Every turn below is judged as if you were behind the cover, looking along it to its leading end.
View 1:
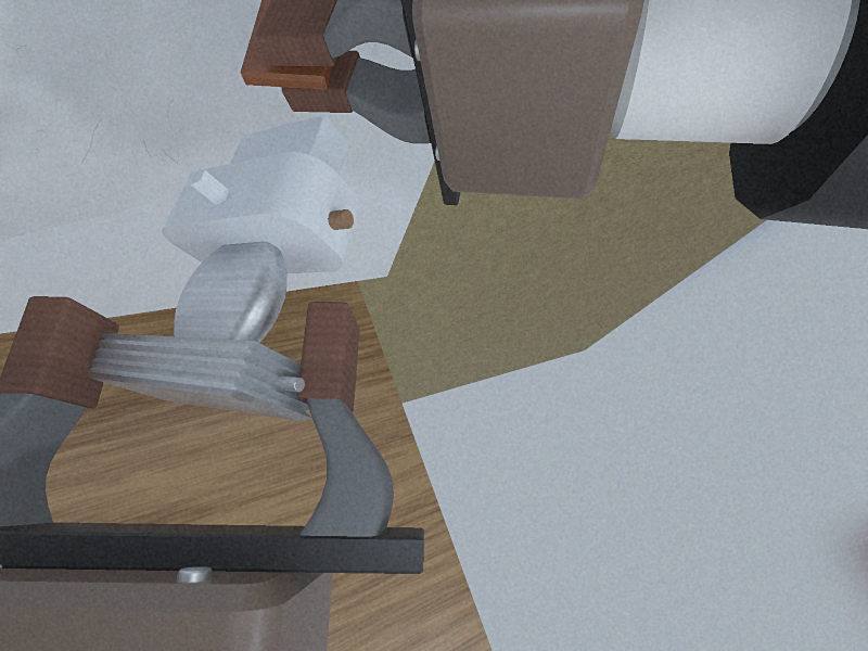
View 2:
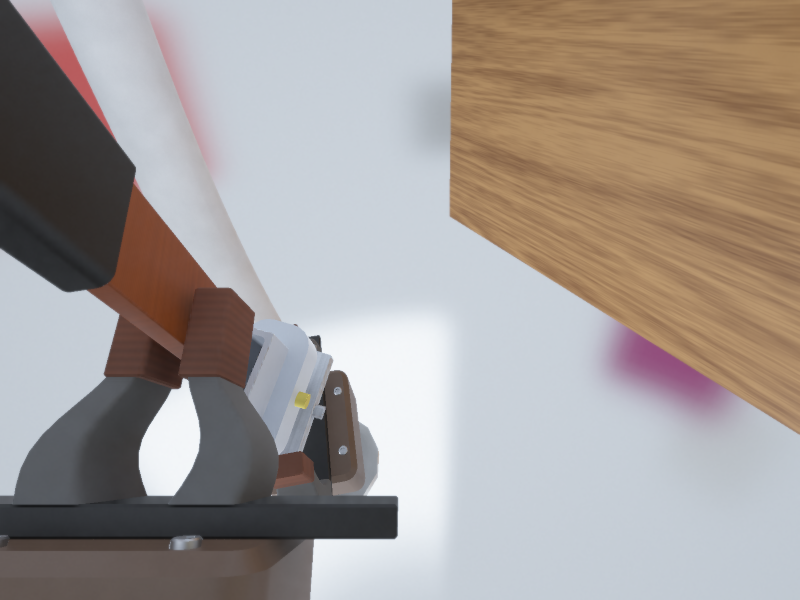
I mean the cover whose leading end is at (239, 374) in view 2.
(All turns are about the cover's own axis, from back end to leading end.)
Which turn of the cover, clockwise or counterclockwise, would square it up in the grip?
clockwise
